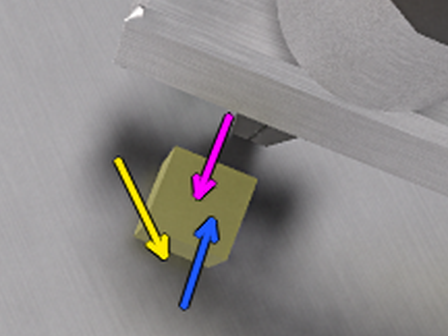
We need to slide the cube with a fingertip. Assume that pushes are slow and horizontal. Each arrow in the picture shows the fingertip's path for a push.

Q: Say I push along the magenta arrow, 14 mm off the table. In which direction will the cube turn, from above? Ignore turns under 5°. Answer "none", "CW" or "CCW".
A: none

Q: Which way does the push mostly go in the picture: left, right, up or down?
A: down

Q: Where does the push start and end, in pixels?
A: From (229, 116) to (198, 195)
